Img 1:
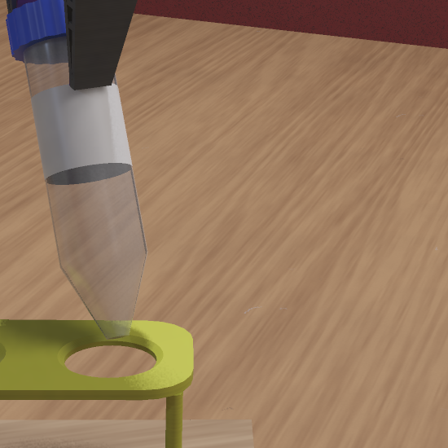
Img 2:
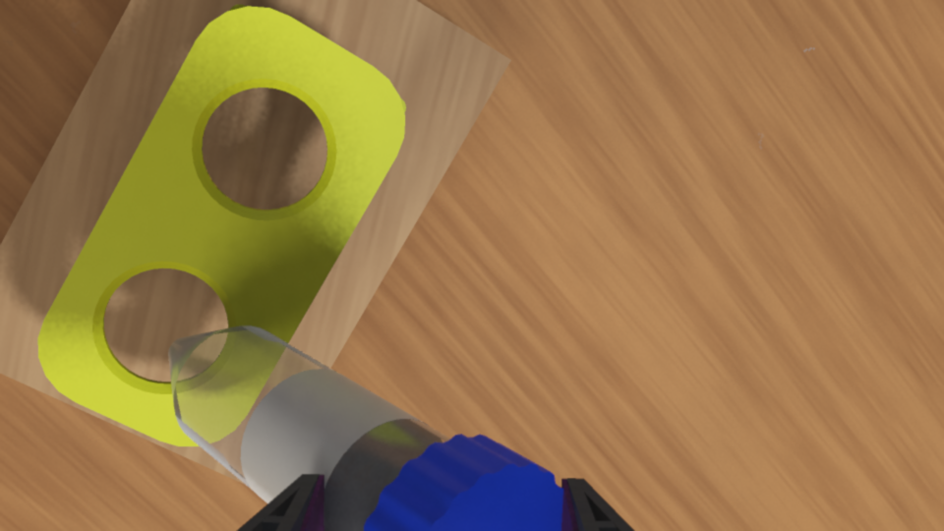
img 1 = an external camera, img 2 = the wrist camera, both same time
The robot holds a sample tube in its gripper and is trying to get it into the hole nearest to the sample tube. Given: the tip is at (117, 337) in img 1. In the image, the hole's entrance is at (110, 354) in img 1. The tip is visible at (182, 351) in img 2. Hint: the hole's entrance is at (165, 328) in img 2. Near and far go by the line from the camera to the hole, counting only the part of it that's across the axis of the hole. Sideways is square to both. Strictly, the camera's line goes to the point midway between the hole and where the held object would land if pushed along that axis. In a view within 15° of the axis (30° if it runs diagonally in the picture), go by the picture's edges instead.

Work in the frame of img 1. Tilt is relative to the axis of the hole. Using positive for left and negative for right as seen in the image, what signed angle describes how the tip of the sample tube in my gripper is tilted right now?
-10.1°
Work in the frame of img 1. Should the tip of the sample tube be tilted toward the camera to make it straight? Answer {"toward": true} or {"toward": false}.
{"toward": false}
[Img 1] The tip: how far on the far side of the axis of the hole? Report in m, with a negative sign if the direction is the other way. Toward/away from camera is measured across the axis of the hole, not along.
0.0056
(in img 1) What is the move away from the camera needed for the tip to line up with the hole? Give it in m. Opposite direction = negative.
-0.0056
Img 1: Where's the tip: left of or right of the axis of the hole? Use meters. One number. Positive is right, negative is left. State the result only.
0.0022
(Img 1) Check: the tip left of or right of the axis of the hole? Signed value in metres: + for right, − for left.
0.0022
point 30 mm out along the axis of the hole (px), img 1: (111, 264)
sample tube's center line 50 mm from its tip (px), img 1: (90, 182)
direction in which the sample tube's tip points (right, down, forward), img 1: [0.20, 0.97, -0.13]
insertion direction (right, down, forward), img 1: [-0.07, 0.94, 0.33]
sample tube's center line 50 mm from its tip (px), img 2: (297, 431)
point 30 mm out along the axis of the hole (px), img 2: (148, 371)
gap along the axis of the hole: 0.0034 m
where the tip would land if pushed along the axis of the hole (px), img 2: (183, 346)
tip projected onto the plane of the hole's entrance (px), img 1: (117, 347)
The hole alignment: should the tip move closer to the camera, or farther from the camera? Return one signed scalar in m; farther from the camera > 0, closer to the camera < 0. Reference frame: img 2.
-0.0028
